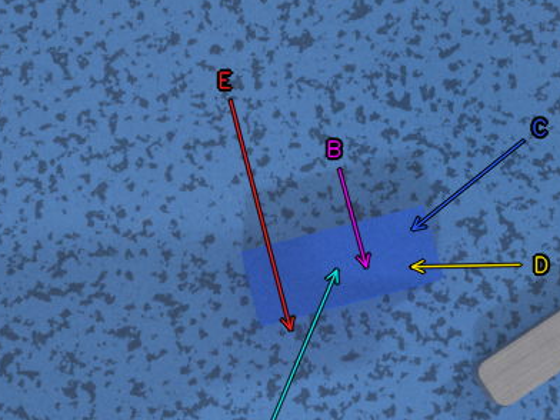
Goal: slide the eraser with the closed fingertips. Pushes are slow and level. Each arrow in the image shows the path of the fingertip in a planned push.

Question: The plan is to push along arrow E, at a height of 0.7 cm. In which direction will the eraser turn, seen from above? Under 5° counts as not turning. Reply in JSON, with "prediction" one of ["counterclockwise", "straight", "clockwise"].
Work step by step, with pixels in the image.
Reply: The push goes from (230, 100) to (290, 329).
In the image, it goes mostly down.
The center of mass is at (340, 266).
The push's line passes left of the center of mass.
Pushing down, left of the center of mass, turns it counterclockwise.
Answer: {"prediction": "counterclockwise"}
